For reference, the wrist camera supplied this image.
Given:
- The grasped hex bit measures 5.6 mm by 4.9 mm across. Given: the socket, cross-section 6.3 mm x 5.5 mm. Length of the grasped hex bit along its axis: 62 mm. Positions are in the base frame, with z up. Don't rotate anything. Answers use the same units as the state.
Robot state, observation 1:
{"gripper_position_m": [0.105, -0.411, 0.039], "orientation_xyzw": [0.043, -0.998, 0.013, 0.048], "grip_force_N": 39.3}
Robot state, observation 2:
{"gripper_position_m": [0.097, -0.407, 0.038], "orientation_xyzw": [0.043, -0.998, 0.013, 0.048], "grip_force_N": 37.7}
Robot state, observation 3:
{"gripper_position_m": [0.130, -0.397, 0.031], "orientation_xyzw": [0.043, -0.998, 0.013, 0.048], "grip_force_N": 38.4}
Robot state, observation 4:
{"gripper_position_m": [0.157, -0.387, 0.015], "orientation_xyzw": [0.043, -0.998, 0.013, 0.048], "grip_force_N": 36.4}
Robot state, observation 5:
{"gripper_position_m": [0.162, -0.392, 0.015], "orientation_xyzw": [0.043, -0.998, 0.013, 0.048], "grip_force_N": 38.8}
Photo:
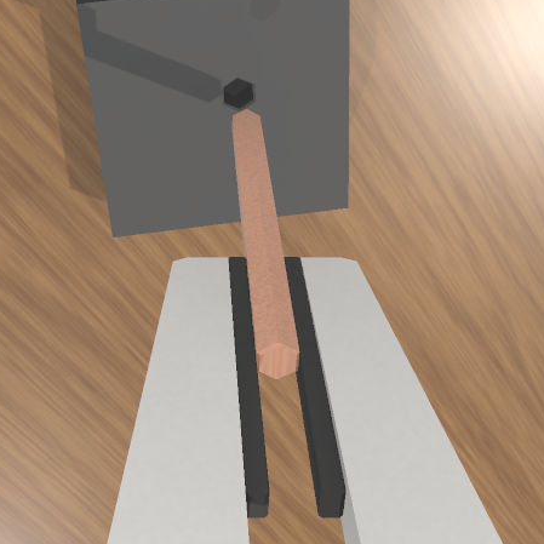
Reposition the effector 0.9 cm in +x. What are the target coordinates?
[0.171, -0.392, 0.015]

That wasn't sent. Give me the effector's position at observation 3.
[0.130, -0.397, 0.031]

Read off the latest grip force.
38.8 N
